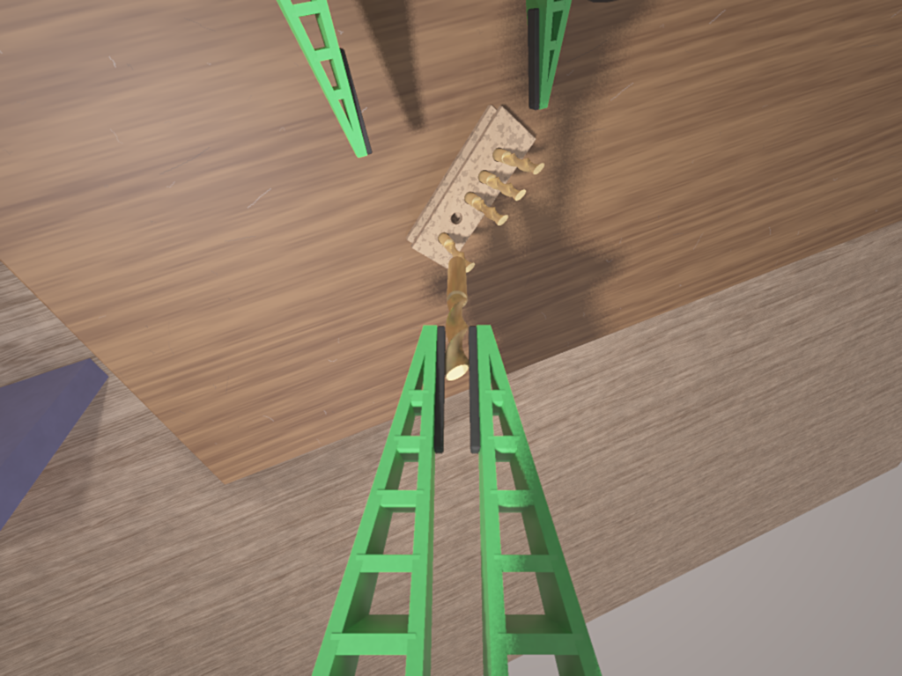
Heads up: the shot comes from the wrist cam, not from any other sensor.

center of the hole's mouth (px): (456, 218)
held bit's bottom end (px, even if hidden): (457, 263)
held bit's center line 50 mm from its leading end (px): (457, 342)
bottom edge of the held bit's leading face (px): (457, 270)
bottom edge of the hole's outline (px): (456, 224)
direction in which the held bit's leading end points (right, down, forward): [0.00, -0.56, 0.83]
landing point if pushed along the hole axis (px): (408, 205)
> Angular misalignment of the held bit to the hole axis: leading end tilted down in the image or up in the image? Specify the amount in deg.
up, 1°
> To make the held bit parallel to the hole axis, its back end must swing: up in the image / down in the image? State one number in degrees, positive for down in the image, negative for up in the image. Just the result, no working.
-1
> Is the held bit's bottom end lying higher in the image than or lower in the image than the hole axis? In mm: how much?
higher, 9 mm
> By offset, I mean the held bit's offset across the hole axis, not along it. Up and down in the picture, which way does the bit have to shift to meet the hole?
Down
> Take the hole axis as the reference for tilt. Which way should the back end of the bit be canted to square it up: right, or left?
It should be canted right.
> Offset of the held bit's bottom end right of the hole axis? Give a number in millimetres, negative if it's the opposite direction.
-28
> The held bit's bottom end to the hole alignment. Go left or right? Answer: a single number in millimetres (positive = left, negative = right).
-28
